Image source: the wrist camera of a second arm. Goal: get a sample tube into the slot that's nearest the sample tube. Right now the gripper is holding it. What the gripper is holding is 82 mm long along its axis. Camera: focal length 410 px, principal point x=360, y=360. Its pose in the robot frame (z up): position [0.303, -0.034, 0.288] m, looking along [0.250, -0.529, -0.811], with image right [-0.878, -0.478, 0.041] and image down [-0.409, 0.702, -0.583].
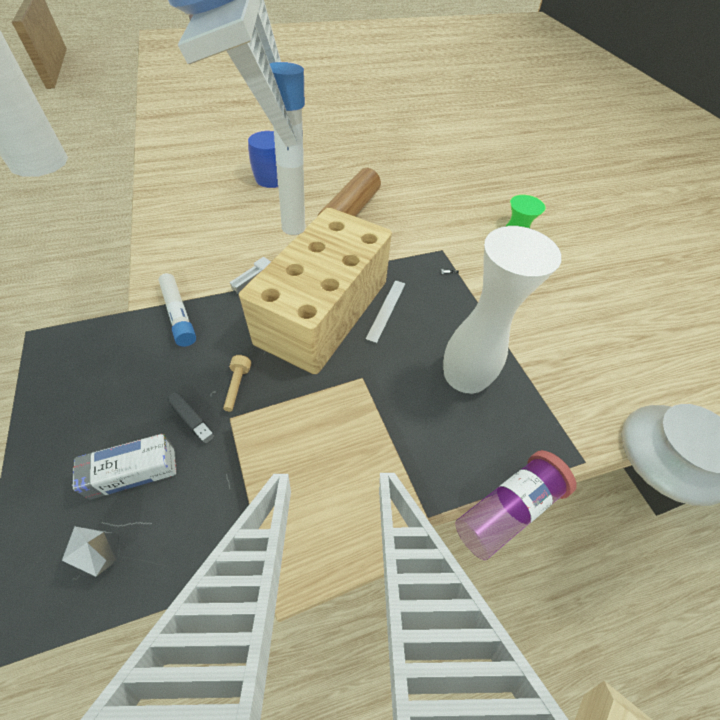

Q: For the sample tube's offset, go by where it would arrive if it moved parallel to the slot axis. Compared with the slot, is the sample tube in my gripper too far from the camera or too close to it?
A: It's too close to the camera.
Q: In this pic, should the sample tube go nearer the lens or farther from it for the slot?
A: Farther
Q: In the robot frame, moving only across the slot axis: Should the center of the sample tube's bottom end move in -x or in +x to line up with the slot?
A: -x
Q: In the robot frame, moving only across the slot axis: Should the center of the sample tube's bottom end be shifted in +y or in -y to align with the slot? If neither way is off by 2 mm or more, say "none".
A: -y
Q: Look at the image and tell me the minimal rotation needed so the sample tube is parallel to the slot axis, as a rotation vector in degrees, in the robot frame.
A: [-4, 0, 0]
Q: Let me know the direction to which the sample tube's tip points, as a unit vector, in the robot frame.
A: [0.00, 0.07, -1.00]
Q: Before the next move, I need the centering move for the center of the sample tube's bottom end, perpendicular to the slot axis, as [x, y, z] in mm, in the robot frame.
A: [-1.6, -3.5, 0.0]
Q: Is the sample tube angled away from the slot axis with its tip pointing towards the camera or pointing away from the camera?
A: Towards
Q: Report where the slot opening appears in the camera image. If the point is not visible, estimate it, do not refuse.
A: x=306, y=311
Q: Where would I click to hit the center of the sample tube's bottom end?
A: x=293, y=229
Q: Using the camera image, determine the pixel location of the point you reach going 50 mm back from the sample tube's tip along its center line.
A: x=288, y=142
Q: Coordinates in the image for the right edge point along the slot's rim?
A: x=316, y=310
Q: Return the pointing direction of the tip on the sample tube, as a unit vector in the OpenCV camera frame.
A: [-0.08, 0.63, 0.77]
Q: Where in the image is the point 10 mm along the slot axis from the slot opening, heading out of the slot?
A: x=306, y=301
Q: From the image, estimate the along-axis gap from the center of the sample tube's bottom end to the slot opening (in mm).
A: 74.1 mm
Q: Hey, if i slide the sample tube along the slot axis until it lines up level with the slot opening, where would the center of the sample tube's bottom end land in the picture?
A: x=302, y=313
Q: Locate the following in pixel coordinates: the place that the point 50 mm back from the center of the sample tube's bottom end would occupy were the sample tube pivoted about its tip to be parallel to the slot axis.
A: x=284, y=144
